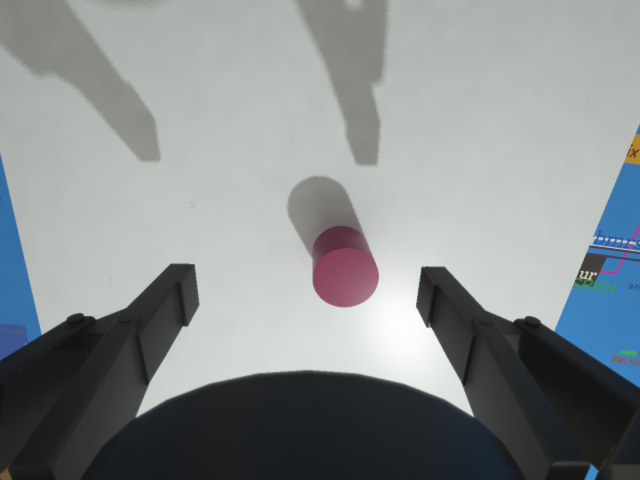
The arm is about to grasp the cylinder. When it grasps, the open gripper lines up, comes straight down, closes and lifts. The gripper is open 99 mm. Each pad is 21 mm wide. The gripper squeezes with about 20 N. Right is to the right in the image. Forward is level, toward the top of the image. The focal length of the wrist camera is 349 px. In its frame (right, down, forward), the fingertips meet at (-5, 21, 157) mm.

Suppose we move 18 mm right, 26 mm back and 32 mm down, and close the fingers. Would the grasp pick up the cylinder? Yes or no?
Yes

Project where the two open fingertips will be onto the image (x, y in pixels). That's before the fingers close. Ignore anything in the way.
(253, 298) and (429, 299)

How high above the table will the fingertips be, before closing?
30 mm

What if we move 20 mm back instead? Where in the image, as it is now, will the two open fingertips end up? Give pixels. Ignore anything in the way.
(203, 322) and (413, 323)

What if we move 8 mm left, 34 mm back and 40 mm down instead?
(212, 302) and (379, 303)

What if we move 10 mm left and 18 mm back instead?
(180, 320) and (392, 321)

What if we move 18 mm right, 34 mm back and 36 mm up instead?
(226, 408) and (479, 408)
